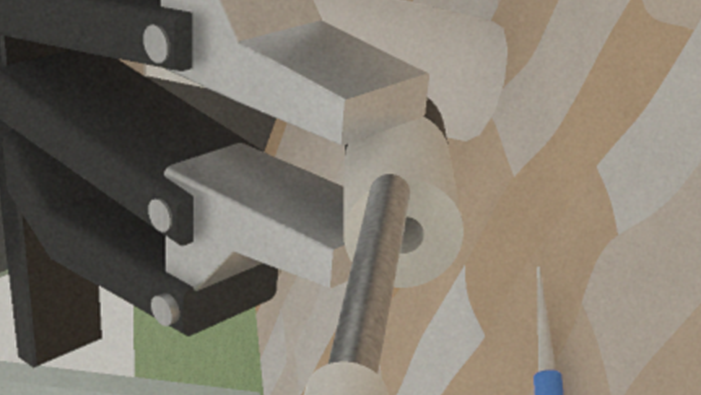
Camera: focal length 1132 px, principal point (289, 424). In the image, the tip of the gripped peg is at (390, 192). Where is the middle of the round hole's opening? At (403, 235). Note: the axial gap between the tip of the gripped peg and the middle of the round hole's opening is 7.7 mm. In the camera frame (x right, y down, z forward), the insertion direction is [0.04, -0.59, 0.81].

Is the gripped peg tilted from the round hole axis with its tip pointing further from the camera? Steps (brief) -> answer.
Tip at (390, 192)
30 mm back along its center line: (353, 364)
If it were straight, that would be at (401, 348)
The difference has a component of 13.8 px further from the camera
At about 10.4 px/mm, that's 13.8 / 10.4 = 1.3 mm
Its rear end leans asin(1.3 / 30) = 2° that way, so its tip points nearer to the camera
Answer: No

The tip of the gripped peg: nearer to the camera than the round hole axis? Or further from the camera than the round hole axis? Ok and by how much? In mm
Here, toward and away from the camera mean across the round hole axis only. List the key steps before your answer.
Tip at (390, 192), round hole at (403, 235)
Gap along the axis ≈ 7.7 mm
Pushed straight in, it lands at (387, 162)
Its miss has a component of 73.7 px nearer to the camera
Scale that way ≈ 8.42 px/mm
Offset = 73.7 / 8.42 = 8.8 mm
Answer: Nearer, 8.8 mm

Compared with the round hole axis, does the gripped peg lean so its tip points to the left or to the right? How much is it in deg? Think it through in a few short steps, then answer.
Tip at (390, 192)
30 mm back along its center line: (353, 364)
If it were straight, that would be at (401, 348)
The difference has a component of 48.8 px to the left
At about 12.34 px/mm, that's 48.8 / 12.34 = 4.0 mm
Its rear end leans asin(4.0 / 30) = 8° that way, so its tip points to the right
Answer: Right, 8°
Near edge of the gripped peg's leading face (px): (388, 173)
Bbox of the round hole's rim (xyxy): [382, 216, 424, 253]
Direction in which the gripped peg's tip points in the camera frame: [0.17, -0.63, 0.76]
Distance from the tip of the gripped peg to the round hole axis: 8.8 mm
